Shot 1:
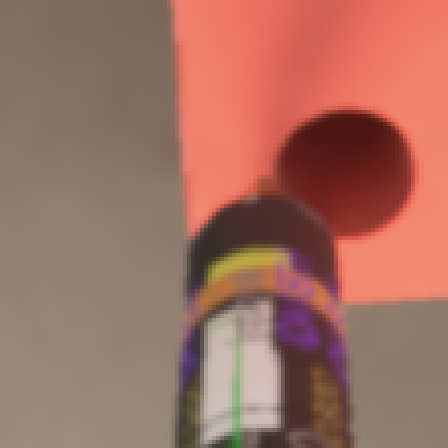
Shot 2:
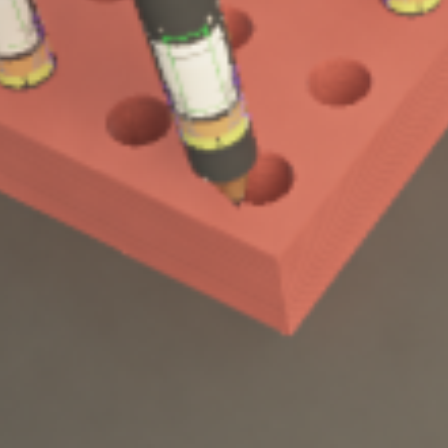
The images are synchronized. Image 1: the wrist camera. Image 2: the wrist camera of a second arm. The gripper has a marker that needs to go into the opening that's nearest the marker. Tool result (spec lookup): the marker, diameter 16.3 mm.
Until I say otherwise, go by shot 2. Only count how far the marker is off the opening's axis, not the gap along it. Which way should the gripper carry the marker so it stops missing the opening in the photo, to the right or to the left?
It should carry it to the right.
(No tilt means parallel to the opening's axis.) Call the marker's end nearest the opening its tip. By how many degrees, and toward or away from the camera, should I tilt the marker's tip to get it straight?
3 degrees, toward the camera.
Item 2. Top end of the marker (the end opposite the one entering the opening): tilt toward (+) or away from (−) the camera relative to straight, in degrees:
3°
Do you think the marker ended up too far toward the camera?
Yes
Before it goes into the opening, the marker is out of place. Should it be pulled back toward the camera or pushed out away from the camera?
Pushed out
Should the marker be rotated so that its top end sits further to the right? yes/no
yes
